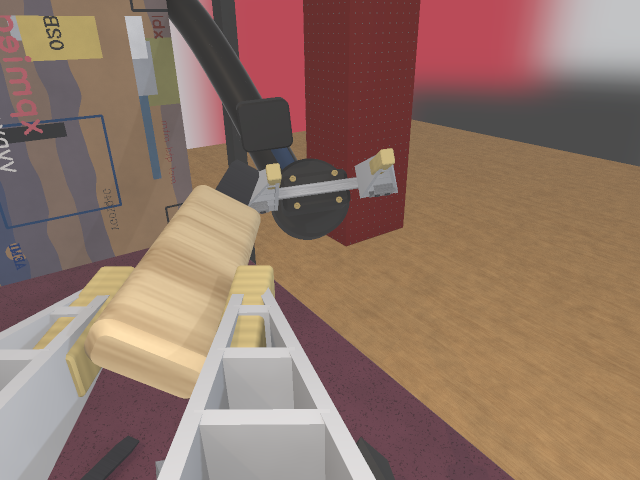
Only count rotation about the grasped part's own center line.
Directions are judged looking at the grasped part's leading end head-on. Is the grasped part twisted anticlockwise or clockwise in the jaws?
Anticlockwise
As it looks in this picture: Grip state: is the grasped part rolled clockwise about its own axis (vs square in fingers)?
Yes
